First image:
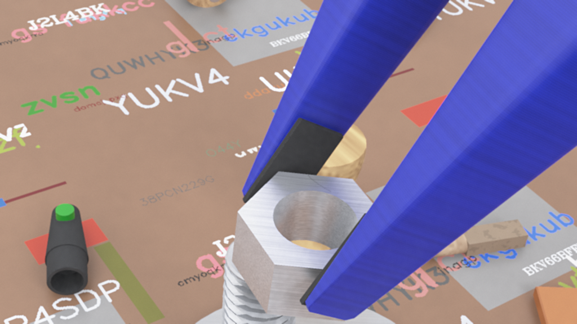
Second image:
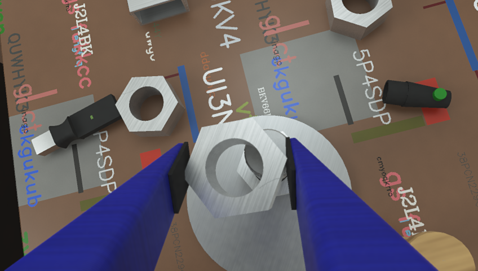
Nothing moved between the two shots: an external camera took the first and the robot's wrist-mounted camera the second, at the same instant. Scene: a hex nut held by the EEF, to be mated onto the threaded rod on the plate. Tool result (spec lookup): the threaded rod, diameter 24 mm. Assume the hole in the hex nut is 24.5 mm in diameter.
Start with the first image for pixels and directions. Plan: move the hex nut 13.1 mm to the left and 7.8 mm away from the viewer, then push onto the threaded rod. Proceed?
No. Tilt the hex nut's top 3 degrees to the left, pivoting on its lower end. Then make that move, and guide it straight on.
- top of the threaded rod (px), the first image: (263,256)
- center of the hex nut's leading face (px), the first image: (306,269)
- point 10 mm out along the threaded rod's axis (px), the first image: (265,231)
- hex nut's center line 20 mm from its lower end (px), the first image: (315,220)
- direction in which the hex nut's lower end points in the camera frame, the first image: [-0.12, 0.76, 0.64]
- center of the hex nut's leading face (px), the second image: (241,170)
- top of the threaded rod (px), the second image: (267,152)
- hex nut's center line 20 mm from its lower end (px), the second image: (234,167)
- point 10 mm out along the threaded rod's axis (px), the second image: (267,149)
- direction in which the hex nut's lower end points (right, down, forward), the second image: [0.15, 0.15, 0.98]
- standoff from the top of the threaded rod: 3.9 mm
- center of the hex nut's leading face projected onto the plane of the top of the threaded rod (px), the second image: (242,170)
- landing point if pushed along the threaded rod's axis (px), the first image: (305,278)
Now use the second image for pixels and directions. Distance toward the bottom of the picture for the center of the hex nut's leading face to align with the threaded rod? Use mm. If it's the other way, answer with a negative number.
-8.8
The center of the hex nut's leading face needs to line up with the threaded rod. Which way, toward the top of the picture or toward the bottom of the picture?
up
